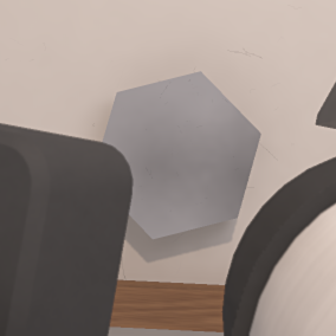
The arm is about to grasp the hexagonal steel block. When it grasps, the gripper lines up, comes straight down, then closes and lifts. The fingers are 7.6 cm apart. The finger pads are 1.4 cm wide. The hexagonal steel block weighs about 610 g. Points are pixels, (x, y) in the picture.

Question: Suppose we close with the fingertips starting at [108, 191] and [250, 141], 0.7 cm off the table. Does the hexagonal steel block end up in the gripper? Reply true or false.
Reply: false
